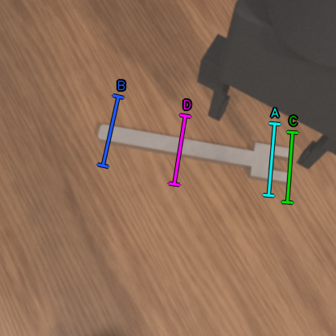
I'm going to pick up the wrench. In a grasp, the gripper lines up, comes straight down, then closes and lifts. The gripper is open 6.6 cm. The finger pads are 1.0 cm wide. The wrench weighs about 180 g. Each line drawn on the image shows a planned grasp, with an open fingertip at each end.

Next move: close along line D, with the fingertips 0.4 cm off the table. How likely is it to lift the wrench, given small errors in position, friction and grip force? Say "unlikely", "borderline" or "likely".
likely
